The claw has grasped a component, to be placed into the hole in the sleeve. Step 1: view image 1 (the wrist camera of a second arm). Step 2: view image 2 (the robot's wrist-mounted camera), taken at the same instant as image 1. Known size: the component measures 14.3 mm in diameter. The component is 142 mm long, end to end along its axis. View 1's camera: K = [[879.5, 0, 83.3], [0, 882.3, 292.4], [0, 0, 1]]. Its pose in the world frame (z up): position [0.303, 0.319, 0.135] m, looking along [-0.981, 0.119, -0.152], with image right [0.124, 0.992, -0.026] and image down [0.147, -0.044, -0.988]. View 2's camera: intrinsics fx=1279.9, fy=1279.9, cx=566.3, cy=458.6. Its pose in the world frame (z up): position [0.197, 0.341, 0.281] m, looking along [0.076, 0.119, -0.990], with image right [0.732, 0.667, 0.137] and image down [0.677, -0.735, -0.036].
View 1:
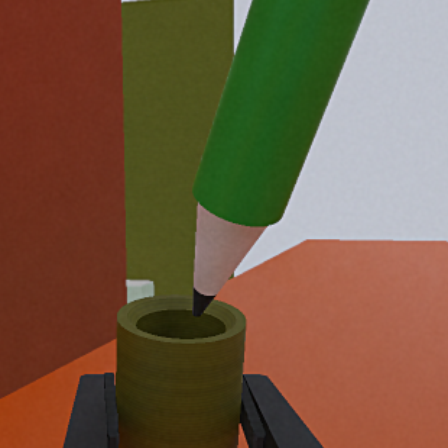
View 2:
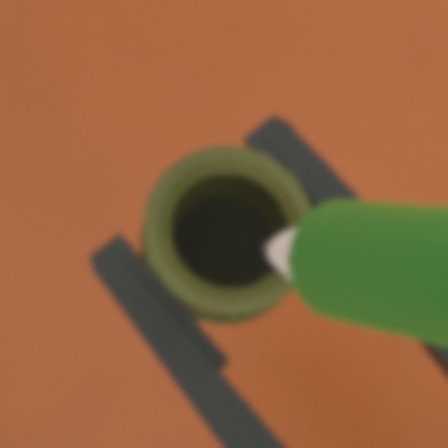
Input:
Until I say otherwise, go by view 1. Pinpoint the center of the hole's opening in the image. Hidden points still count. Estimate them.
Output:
(181, 317)
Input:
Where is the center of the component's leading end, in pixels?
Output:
(196, 314)
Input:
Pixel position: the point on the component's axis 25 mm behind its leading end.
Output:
(242, 186)
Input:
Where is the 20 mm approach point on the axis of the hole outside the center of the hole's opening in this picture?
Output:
(185, 204)
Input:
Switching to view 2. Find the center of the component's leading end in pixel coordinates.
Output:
(266, 249)
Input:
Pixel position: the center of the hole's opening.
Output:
(230, 230)
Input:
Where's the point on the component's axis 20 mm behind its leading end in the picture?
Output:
(334, 259)
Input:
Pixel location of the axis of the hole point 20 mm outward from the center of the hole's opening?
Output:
(236, 219)
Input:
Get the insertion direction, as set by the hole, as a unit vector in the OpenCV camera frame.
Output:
[-0.28, -0.10, 0.95]
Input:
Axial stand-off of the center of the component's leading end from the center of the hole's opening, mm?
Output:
2.5 mm
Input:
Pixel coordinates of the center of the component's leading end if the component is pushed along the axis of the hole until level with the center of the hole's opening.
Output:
(265, 250)
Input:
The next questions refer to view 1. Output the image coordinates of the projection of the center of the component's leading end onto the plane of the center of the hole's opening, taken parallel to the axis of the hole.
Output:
(195, 328)
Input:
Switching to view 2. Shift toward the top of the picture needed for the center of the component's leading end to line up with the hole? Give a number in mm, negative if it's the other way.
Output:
2.5
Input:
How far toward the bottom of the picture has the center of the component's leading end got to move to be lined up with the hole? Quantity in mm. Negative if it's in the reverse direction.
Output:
-2.5
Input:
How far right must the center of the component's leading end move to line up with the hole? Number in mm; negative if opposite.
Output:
-4.5
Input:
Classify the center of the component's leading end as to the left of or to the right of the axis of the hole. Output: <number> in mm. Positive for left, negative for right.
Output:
-4.5
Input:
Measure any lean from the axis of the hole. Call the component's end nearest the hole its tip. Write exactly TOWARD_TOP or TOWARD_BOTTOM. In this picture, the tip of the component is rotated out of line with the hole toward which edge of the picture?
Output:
TOWARD_TOP
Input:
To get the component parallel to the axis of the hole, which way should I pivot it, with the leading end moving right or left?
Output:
Right
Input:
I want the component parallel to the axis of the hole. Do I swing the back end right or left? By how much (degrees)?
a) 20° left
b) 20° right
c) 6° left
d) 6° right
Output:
a
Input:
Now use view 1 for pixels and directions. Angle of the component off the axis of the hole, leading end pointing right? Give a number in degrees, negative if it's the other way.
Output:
-14
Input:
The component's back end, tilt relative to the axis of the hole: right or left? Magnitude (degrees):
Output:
Right, 14°
